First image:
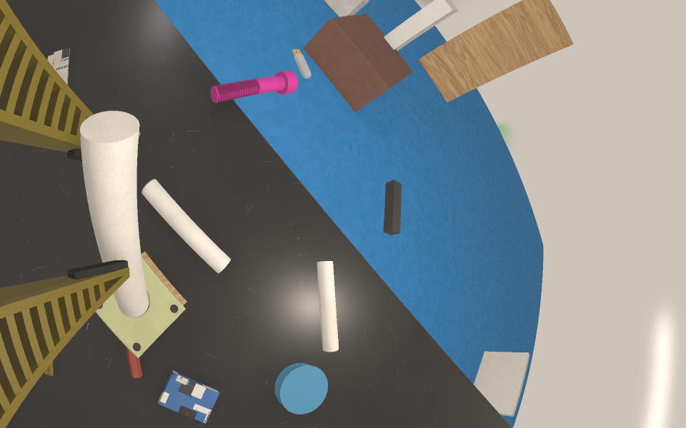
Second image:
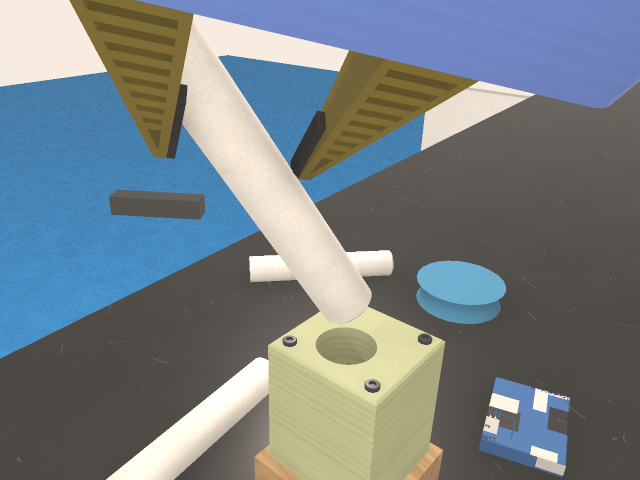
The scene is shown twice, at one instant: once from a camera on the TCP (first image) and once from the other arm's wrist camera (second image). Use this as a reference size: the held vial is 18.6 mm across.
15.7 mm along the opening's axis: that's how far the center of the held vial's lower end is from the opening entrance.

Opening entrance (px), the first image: (133, 299)
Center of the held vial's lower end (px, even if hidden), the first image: (133, 302)
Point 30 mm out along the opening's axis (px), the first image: (127, 304)
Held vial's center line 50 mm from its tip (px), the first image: (119, 246)
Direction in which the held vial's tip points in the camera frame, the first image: [-0.47, 0.69, 0.55]
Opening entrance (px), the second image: (346, 345)
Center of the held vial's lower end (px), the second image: (348, 305)
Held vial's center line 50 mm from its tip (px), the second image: (272, 195)
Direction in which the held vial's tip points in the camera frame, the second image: [0.49, 0.73, 0.48]
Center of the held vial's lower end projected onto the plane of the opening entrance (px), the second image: (346, 342)
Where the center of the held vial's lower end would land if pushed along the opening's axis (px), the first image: (135, 300)
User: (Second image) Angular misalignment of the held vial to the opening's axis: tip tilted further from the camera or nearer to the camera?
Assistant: Further
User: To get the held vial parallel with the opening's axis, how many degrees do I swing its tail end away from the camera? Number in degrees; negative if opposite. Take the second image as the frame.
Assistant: 10
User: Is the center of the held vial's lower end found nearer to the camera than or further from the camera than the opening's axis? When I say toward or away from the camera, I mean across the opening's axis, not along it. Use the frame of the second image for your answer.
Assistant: Further
